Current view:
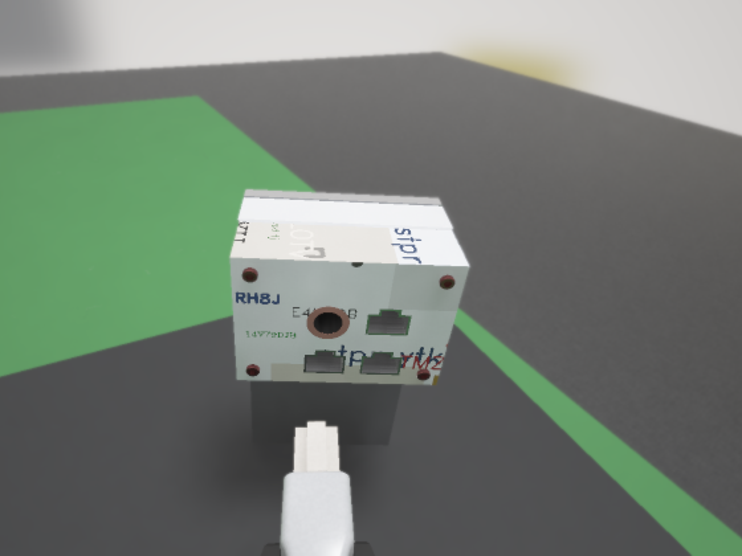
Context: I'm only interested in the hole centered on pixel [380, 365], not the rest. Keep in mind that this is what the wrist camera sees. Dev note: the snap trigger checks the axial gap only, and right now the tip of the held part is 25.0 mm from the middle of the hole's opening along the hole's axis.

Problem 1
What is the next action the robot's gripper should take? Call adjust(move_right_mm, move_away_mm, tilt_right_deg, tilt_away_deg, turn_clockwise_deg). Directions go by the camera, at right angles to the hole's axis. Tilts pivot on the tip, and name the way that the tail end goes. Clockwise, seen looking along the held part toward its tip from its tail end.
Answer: adjust(21.3, 1.9, 0, 3, 3)
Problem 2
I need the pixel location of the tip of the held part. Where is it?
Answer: (316, 434)
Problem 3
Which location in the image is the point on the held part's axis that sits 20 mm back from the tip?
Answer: (316, 504)
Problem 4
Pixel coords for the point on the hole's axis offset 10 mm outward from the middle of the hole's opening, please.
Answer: (384, 390)
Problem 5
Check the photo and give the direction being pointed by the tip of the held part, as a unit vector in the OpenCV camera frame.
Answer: [-0.02, -0.48, 0.88]
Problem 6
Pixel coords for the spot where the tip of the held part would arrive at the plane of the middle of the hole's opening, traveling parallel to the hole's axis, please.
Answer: (315, 366)
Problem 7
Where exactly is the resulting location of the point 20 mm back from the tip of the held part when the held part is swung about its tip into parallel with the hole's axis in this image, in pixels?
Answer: (317, 507)
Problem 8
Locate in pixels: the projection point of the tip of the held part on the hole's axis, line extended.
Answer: (391, 433)
